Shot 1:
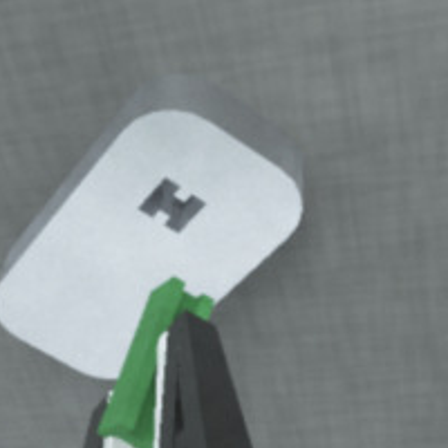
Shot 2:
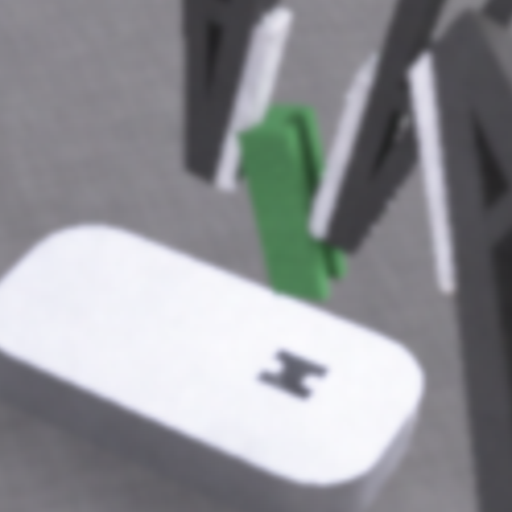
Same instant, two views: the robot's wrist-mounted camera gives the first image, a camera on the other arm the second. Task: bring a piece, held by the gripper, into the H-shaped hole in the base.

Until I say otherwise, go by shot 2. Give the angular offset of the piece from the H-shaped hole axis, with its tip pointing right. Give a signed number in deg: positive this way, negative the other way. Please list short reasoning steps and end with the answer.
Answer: Tip at (310, 283)
20 mm back along its center line: (282, 154)
If it were straight, that would be at (328, 164)
The difference has a component of 48.0 px left
At about 7.86 px/mm, that's 48.0 / 7.86 = 6.1 mm
Its tail end leans asin(6.1 / 20) = 18° that way, so its tip points right
Answer: 18

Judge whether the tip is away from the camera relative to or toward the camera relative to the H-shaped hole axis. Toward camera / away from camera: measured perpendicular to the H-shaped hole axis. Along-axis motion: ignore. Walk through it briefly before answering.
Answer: Shot 2: tip at (310, 283), H-shaped hole at (293, 374)
Shot 1: tip at (182, 295), H-shaped hole at (172, 206)
Let g be the gap along the axis, d the offset away from shot 2's camera, and s the offset to the right in shot 2
s ≈ 0.4 mm
In shot 2 it looks 12.4 mm out along the axis: 0.74 g + 0.68 d = 12.4
In shot 1 it looks 4.3 mm across the axis (right is positive): -1.0 d + 0.09 s = 4.3
Solving: g = 20.7 mm, d = -4.3 mm
Answer: toward

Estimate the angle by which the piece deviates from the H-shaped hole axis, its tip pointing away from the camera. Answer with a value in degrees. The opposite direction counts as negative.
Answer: -7
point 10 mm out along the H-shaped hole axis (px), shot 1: (164, 244)
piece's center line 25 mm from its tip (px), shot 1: (130, 438)
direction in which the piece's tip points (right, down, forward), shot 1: [0.32, -0.85, 0.43]
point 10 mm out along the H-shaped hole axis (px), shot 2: (300, 322)
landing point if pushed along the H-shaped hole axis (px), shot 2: (292, 394)
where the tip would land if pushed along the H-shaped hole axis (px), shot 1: (196, 211)

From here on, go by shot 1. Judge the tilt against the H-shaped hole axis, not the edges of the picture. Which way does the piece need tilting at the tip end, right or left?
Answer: Left

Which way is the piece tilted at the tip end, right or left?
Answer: Right
